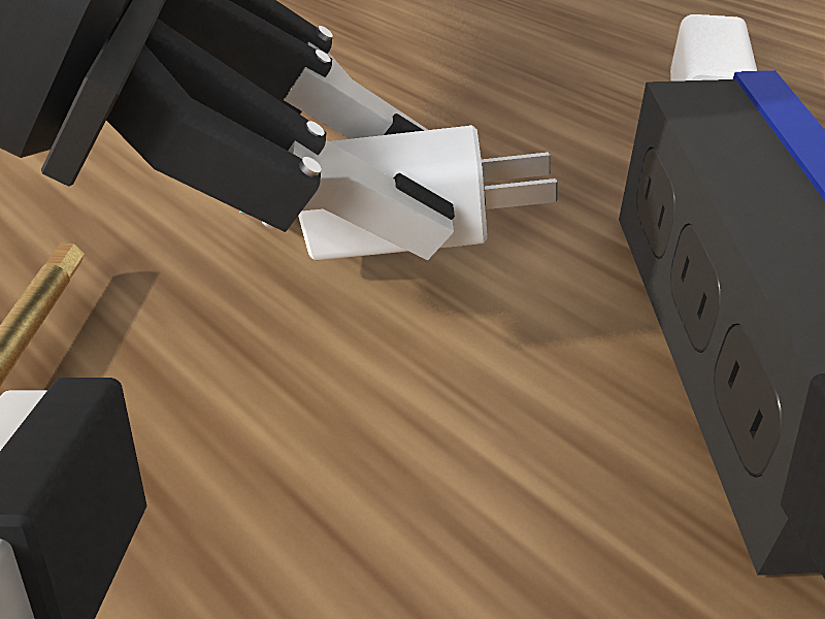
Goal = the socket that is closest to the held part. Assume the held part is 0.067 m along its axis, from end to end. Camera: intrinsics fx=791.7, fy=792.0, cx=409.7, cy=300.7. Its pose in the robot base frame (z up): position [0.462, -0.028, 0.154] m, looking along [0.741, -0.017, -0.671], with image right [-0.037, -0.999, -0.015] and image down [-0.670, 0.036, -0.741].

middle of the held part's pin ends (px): (553, 176)
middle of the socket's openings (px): (654, 202)
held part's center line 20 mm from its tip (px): (477, 184)
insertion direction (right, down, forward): [1.00, -0.04, 0.02]
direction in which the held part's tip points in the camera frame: [0.99, -0.10, -0.08]

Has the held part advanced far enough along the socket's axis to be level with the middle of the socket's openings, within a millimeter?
no
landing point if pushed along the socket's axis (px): (648, 173)

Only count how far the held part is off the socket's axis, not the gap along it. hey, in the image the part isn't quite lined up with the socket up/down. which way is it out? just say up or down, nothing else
up

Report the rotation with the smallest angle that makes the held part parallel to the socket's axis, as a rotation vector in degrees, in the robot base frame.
[6, 0, 2]

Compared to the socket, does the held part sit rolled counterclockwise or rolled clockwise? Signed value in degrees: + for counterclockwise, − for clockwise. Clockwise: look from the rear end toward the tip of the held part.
0

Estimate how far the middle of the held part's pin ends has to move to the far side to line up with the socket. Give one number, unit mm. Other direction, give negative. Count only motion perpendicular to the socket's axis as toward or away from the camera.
-5

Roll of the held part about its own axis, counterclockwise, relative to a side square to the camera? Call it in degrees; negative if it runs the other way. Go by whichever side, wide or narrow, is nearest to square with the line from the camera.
-34

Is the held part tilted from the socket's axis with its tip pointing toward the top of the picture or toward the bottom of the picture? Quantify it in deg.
up, 4°

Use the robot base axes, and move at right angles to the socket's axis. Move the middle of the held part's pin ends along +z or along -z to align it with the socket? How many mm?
-z, 4 mm

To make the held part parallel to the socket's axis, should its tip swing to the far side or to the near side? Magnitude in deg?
far side, 5°

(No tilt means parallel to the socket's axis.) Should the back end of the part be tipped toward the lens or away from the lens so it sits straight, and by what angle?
Toward the lens, 5°

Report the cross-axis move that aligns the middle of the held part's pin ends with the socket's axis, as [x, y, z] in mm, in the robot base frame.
[-8.2, 0.0, -3.6]

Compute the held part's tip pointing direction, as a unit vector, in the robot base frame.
[-0.03, -0.99, 0.11]
